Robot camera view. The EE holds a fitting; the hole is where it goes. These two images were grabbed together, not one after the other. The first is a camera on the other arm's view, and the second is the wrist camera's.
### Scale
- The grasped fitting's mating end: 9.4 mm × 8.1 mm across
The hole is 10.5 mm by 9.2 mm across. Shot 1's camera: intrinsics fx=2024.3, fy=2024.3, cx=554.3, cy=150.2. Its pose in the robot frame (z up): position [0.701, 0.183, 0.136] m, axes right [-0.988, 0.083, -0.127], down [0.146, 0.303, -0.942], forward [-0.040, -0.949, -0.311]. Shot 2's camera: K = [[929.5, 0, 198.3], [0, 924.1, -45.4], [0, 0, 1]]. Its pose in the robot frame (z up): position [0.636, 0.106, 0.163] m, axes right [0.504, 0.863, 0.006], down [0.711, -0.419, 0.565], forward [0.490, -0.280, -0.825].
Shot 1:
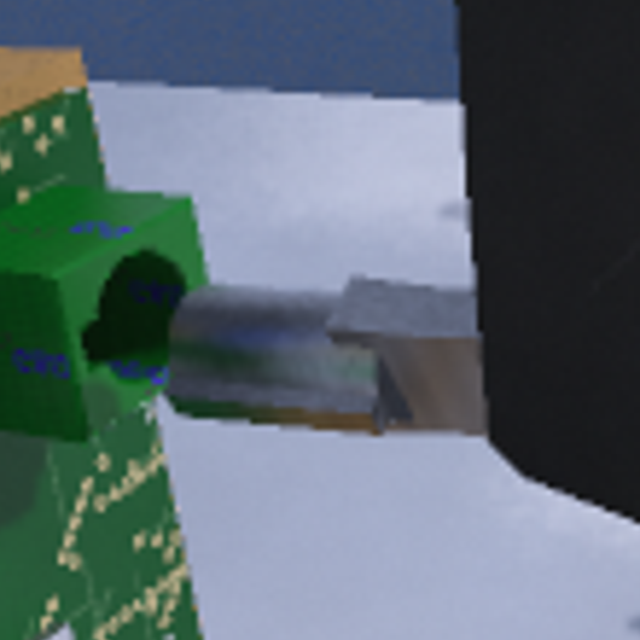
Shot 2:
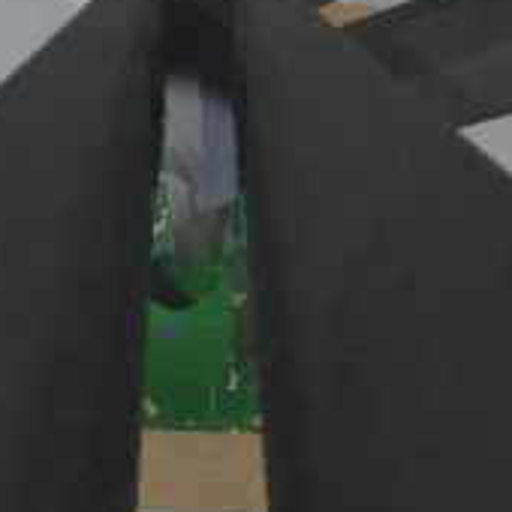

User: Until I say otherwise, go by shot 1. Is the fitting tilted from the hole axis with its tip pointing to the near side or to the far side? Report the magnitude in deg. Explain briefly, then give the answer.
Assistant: Tip at [202, 343]
10 mm back along its center line: [330, 352]
If it were straight, that would be at [323, 358]
The difference has a component of 6.3 px to the far side
At about 9.21 px/mm, that's 6.3 / 9.21 = 0.7 mm
Its rear end leans asin(0.7 / 10) = 4° that way, so its tip points to the near side
Final answer: 4° to the near side

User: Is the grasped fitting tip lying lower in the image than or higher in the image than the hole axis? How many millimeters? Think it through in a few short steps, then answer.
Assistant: Tip at [202, 343], hole at [144, 317]
Gap along the axis ≈ 7.4 mm
Pushed straight in, it lands at [119, 332]
Its miss has a component of 18.2 px toward the bottom of the picture
Scale that way ≈ 14.57 px/mm
Offset = 18.2 / 14.57 = 1.2 mm
Final answer: 1.2 mm lower

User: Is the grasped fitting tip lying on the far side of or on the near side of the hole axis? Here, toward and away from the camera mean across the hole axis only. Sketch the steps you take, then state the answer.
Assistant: Shot 1: tip at [202, 343], hole at [144, 317]
Shot 2: tip at [199, 243], hole at [176, 278]
Let g be the gap along the axis, d the offset away from shot 1's camera, and s the offset downward in shot 1
s ≈ 1.2 mm
In shot 1 it looks 4.0 mm out along the axis: 0.75 g + 0.66 d = 4.0
In shot 2 it looks 2.6 mm across the axis (right is positive): -0.91 d + 0.42 s = 2.6
Solving: g = 7.4 mm, d = -2.3 mm
Final answer: near side

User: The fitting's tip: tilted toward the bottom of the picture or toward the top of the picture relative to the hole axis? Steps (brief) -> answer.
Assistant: Tip at [202, 343]
10 mm back along its center line: [330, 352]
If it were straight, that would be at [323, 358]
The difference has a component of 6.5 px toward the top of the picture
At about 15.64 px/mm, that's 6.5 / 15.64 = 0.4 mm
Its rear end leans asin(0.4 / 10) = 2° that way, so its tip points toward the bottom of the picture
Final answer: down

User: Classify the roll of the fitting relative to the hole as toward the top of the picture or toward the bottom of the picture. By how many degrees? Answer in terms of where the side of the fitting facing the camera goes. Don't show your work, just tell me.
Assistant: 25° down

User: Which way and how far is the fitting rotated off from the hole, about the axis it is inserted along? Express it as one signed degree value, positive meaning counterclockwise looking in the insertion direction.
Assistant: +25°
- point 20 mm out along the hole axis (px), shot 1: [379, 345]
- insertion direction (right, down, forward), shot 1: [-0.86, -0.05, 0.51]
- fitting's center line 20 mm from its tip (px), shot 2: [199, 133]
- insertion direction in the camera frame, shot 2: [-0.07, 0.82, 0.56]
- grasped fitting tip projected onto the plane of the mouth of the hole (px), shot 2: [195, 278]
